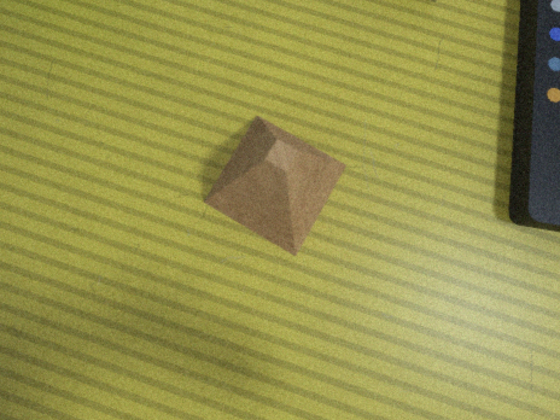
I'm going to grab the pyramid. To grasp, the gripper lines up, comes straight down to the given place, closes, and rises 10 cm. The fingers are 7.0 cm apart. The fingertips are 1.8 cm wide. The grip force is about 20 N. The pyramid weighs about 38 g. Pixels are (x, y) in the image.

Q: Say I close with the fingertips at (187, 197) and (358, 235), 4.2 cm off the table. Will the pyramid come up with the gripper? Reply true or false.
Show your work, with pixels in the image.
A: Way in: clear.
The fingers overlap it by 0.1 cm from their tips.
They only catch its edge, so the first finger pushes it aside.
Answer: false
